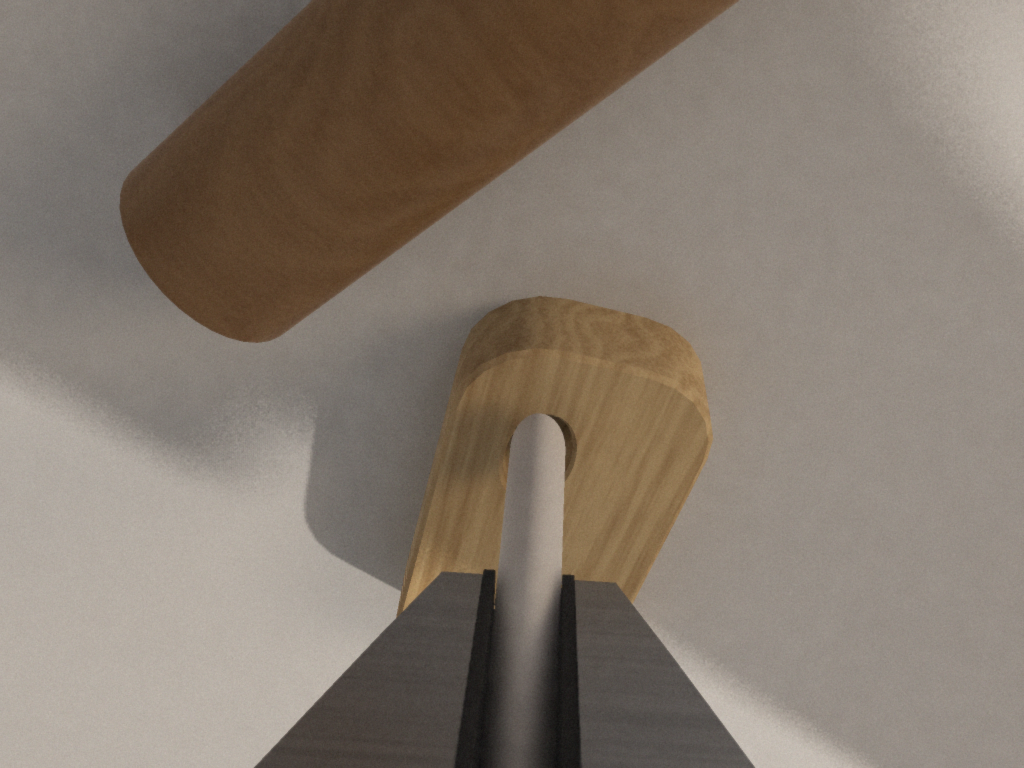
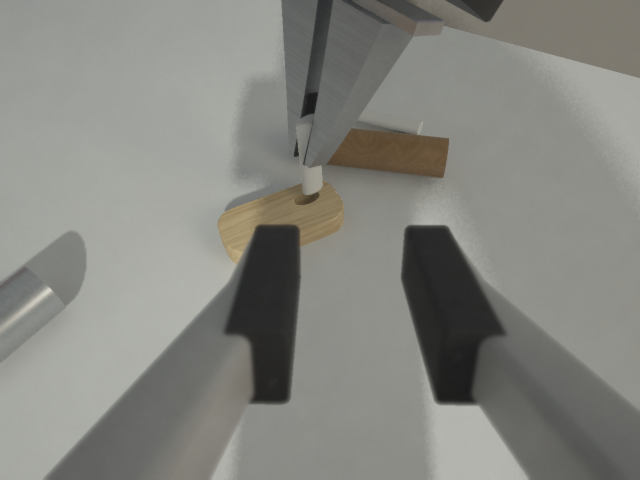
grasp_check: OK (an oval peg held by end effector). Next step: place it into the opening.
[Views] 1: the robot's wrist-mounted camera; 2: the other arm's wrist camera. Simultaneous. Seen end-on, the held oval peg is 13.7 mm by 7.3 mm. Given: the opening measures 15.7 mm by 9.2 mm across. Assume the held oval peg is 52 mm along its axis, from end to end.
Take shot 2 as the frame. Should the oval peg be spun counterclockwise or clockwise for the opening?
Clockwise
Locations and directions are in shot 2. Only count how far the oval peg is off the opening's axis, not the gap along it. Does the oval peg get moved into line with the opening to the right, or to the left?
left
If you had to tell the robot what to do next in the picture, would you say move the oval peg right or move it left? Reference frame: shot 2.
I'd say move it left.
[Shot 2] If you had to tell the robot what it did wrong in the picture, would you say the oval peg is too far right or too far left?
I'd say it's too far right.
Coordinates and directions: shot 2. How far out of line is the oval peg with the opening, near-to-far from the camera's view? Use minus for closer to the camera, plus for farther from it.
+3.0 mm
